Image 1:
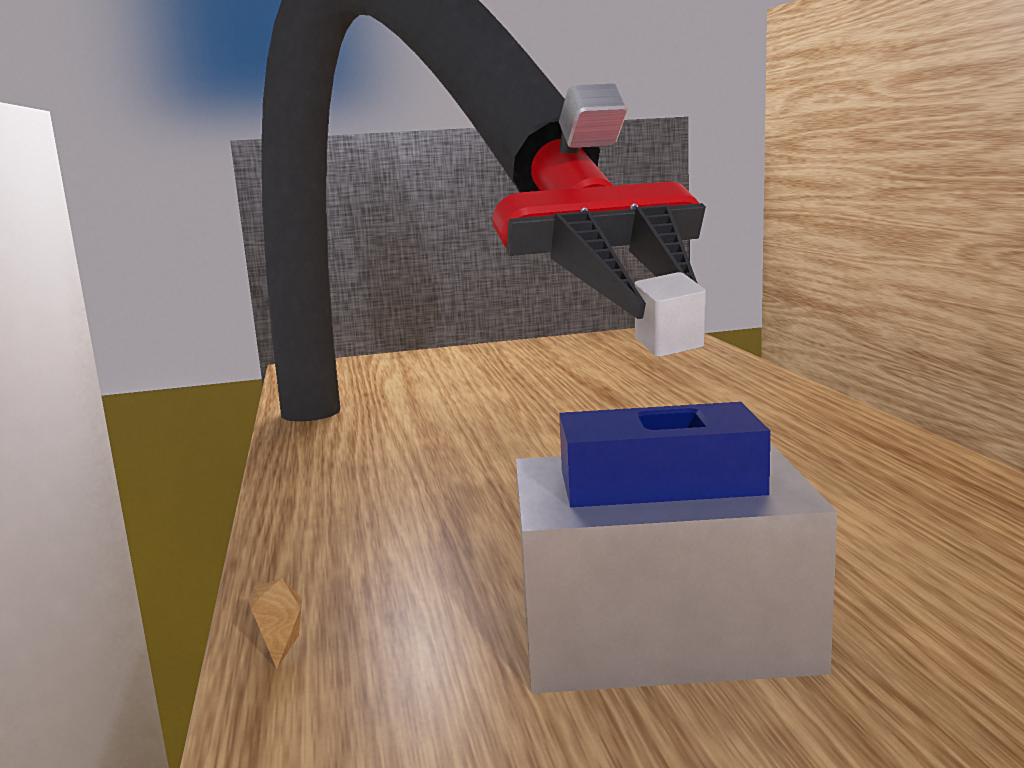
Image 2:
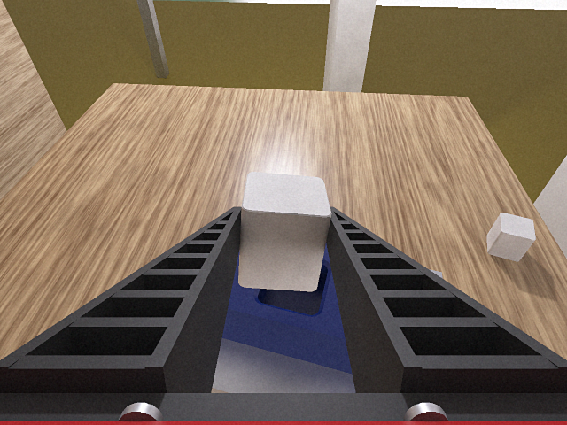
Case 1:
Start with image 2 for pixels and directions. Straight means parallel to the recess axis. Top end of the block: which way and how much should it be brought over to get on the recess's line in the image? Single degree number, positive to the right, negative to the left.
-5°

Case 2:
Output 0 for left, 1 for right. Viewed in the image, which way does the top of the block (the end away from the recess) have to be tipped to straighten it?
0

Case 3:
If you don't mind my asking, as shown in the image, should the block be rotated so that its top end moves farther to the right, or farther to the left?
Its top end should move 5° farther to the left.

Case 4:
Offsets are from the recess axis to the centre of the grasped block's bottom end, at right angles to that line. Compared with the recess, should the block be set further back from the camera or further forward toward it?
Further back

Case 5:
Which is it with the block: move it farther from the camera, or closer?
Move it farther from the camera, 19.2 mm.

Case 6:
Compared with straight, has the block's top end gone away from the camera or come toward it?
Away

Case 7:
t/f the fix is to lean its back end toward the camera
true

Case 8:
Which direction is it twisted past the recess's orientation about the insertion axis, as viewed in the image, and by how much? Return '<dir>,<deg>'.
counterclockwise,16

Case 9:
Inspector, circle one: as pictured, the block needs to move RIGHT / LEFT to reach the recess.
Right

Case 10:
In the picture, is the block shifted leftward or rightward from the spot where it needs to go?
It's shifted leftward.
